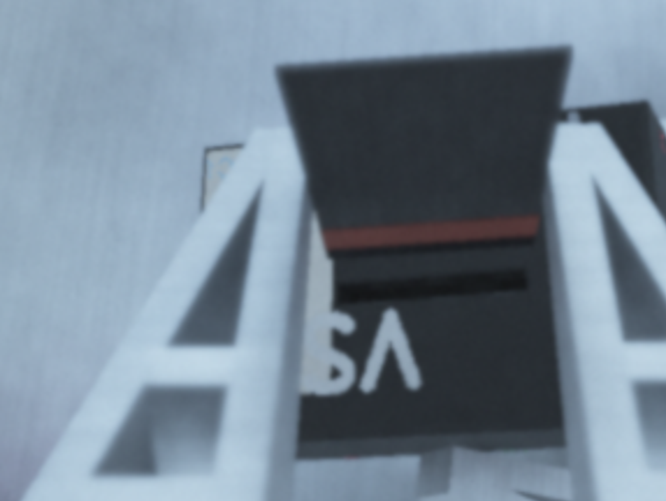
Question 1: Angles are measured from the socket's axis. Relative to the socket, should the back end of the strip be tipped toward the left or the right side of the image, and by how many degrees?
Toward the left side, 16.7 degrees
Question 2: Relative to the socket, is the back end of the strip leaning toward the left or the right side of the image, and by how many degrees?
Toward the right side, 16.7 degrees
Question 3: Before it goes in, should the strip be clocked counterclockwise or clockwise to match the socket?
clockwise
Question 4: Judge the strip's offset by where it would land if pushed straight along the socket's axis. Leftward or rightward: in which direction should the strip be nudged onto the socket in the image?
Leftward
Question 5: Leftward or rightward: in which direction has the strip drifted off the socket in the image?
Rightward
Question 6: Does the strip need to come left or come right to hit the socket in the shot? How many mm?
Left, 5 mm
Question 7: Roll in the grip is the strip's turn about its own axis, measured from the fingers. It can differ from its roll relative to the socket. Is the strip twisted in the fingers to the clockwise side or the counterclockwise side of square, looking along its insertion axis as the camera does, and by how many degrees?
the counterclockwise side, 3.2 degrees
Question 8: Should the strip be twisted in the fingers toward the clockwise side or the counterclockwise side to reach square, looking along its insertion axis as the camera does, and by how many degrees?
the clockwise side, 3.2 degrees
